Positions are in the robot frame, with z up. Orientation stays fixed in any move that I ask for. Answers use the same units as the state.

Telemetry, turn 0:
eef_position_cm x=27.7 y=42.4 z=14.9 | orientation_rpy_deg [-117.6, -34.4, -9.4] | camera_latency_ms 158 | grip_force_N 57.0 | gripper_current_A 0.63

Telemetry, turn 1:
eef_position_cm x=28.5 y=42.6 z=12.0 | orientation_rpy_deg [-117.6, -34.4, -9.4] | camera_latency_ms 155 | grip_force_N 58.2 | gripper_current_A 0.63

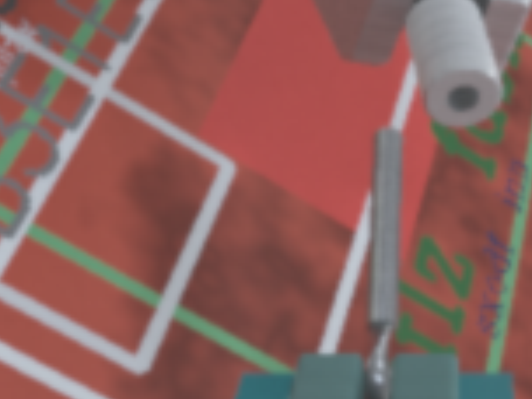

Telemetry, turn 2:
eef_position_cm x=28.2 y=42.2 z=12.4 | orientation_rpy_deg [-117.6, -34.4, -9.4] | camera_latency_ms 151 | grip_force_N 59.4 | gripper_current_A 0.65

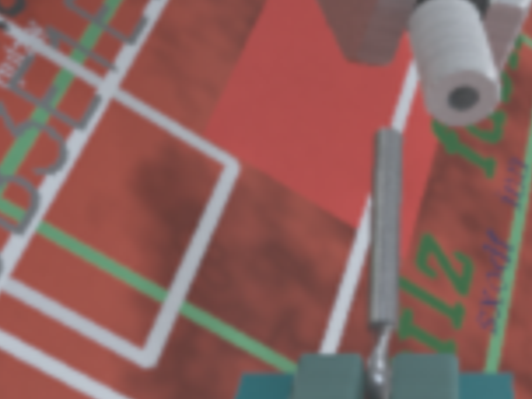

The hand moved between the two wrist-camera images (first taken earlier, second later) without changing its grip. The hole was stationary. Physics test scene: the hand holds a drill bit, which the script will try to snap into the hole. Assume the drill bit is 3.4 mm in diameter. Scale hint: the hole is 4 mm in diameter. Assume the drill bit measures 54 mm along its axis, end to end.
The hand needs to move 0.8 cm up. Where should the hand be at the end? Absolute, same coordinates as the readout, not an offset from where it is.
x=28.2 y=42.2 z=13.2
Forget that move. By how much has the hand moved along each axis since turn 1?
x=-0.3 y=-0.4 z=0.4
